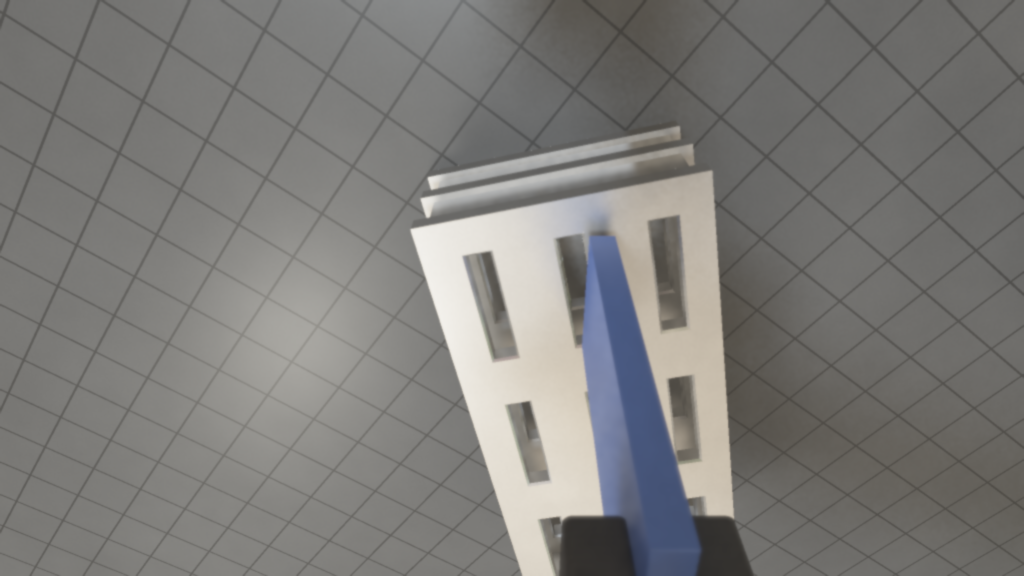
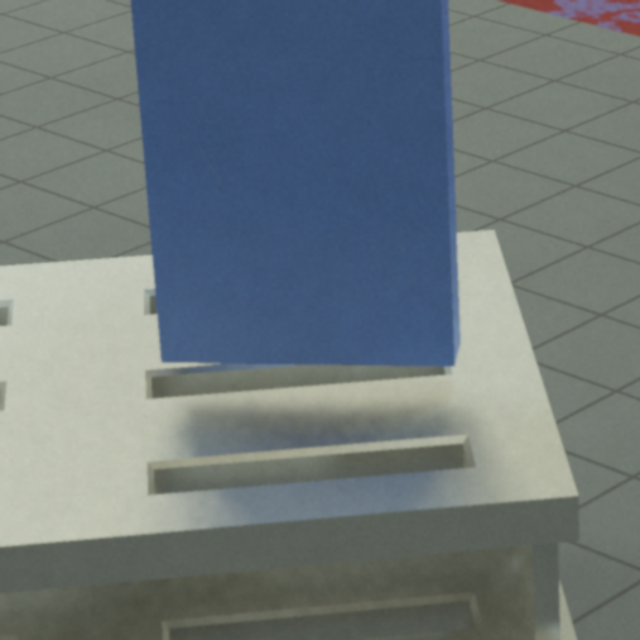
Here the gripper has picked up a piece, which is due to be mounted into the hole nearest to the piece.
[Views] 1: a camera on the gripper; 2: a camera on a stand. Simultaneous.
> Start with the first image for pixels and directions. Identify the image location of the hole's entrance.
[579, 293]
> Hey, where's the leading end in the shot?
[597, 294]
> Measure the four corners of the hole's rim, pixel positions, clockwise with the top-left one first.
[555, 240], [582, 235], [601, 342], [577, 346]
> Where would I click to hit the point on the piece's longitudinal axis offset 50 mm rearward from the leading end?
[620, 417]
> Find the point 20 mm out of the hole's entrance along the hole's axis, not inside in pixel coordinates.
[586, 333]
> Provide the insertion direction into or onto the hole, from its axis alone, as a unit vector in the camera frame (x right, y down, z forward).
[0.01, -0.51, 0.86]
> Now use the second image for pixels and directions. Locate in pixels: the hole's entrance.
[298, 372]
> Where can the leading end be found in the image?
[311, 353]
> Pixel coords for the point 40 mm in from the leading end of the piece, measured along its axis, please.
[292, 37]
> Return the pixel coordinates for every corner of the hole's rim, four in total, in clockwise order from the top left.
[151, 371], [440, 348], [446, 372], [151, 396]
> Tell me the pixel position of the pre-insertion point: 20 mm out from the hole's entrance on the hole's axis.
[288, 221]
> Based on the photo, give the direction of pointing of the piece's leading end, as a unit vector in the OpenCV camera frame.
[0.01, 0.91, 0.41]
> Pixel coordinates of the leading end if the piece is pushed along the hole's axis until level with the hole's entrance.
[314, 388]
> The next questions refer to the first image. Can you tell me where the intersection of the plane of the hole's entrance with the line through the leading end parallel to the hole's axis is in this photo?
[596, 285]
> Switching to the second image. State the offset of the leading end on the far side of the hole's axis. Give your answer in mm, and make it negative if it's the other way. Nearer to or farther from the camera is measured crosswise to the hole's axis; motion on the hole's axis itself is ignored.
-4.8
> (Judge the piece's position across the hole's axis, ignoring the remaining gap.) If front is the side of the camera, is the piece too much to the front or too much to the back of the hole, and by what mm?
Too much to the front, 4.8 mm.
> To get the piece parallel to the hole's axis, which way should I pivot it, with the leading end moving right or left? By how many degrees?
0°
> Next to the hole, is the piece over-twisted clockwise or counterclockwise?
clockwise
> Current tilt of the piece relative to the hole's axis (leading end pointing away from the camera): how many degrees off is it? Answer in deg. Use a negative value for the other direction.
-1
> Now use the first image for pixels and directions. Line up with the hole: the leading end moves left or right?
Left
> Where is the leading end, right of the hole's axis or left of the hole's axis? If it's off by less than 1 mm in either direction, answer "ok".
Right
